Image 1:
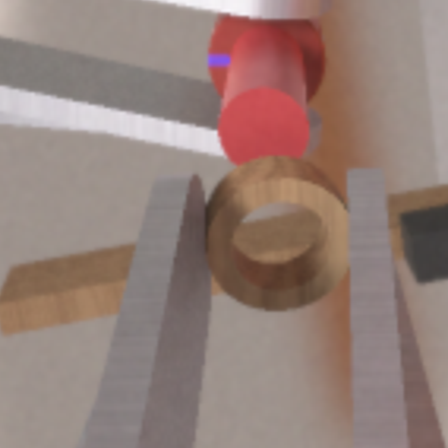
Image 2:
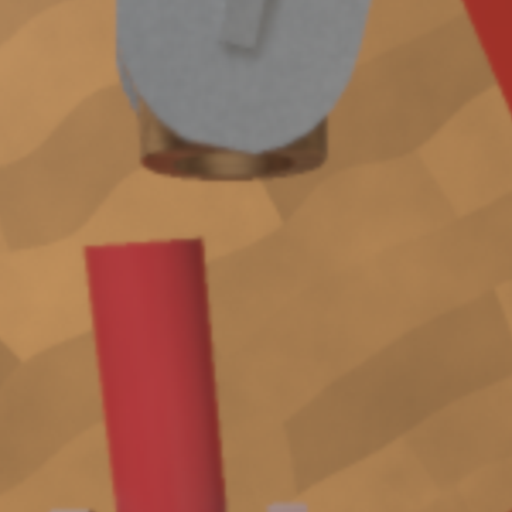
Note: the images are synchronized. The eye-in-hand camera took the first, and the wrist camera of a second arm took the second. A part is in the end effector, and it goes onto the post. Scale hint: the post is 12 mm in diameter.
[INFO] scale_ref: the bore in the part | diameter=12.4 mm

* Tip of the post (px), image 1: [263, 132]
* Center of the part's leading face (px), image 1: [275, 221]
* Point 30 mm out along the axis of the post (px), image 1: [259, 225]
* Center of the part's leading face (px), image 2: [234, 164]
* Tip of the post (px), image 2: [143, 242]
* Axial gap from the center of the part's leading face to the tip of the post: 6.7 mm
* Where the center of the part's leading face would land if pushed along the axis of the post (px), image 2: [239, 235]
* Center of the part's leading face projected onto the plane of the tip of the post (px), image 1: [275, 201]
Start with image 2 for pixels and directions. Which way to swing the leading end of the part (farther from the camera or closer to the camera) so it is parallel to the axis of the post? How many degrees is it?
7 degrees farther
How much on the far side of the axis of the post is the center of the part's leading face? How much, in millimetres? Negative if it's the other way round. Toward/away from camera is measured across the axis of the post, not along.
+1.6
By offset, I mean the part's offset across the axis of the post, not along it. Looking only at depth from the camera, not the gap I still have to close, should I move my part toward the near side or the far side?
Toward the near side.
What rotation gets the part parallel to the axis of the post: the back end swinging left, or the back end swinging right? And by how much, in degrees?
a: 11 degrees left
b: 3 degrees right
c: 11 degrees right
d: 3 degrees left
d
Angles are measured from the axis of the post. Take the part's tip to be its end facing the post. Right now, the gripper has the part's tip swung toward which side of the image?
Left
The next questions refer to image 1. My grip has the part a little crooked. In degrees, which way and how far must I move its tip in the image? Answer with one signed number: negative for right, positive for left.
-7°
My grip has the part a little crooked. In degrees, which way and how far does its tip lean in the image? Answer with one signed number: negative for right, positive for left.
7°
